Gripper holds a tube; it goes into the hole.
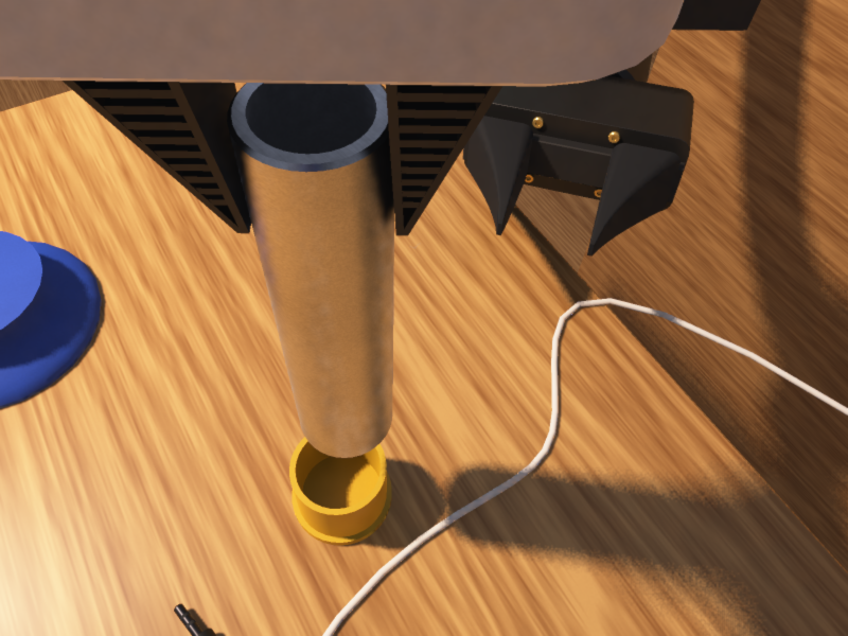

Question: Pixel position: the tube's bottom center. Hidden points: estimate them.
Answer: (346, 414)
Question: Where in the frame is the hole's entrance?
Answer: (338, 467)
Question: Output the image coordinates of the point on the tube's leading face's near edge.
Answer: (352, 457)
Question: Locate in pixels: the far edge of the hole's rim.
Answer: (333, 428)
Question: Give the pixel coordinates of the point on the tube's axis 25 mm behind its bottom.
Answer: (342, 375)
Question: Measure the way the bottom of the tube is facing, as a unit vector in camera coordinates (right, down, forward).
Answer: [-0.04, 0.57, 0.82]
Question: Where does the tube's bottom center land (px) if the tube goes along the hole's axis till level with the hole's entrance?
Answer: (351, 457)
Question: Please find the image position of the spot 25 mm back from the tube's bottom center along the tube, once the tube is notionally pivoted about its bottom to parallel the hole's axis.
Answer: (342, 375)
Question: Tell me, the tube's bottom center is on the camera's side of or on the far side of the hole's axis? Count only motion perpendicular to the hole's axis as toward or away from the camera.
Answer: far side
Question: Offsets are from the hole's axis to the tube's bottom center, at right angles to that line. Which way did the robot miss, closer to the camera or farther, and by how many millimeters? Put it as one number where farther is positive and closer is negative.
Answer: +2.7 mm
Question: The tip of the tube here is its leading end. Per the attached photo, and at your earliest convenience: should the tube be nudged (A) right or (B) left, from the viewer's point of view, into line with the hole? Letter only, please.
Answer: B
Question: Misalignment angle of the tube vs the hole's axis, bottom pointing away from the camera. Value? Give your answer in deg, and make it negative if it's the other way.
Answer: 0.0
